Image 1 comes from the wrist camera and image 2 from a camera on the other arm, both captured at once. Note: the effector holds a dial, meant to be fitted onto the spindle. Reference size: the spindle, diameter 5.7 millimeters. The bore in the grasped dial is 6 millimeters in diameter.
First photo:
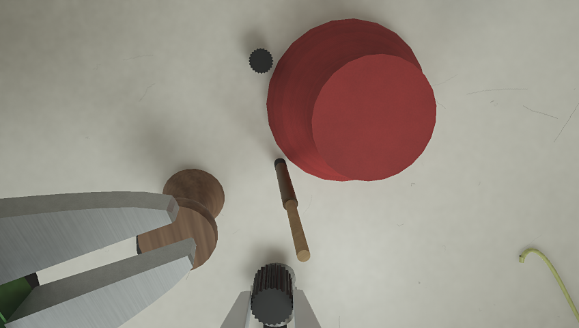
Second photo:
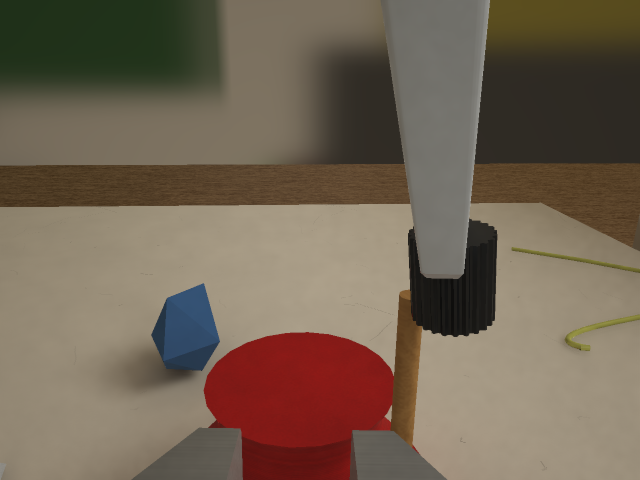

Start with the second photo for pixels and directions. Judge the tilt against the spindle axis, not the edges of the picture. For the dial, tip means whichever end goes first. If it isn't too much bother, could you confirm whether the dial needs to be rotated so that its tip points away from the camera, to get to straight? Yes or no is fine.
No
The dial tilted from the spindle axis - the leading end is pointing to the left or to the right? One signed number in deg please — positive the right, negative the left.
+6
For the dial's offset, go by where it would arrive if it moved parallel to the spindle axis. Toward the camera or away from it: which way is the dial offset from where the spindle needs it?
Toward
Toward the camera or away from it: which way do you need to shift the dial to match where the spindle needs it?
Away
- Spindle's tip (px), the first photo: (303, 256)
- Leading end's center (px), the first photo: (273, 280)
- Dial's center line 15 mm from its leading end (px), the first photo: (272, 302)
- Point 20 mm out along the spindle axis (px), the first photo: (311, 287)
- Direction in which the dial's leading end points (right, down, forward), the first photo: [-0.02, -0.22, 0.97]
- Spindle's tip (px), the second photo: (411, 294)
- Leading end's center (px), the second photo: (452, 314)
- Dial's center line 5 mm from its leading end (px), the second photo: (452, 291)
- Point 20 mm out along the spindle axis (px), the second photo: (418, 209)
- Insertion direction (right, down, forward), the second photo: [-0.01, 0.95, 0.32]
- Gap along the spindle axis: 2.9 mm
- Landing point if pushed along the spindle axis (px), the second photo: (450, 327)
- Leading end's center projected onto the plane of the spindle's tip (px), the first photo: (272, 276)
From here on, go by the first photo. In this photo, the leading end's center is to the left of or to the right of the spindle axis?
Left
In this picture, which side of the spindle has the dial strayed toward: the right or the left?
It has strayed toward the left.
